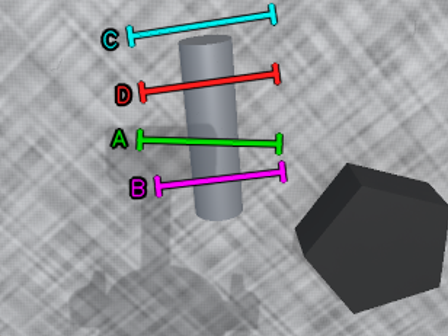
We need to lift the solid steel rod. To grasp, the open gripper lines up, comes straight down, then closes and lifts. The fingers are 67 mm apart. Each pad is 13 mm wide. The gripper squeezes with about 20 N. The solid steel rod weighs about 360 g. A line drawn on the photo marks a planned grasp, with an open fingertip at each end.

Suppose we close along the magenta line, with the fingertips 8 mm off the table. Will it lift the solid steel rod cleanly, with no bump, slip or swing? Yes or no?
Yes
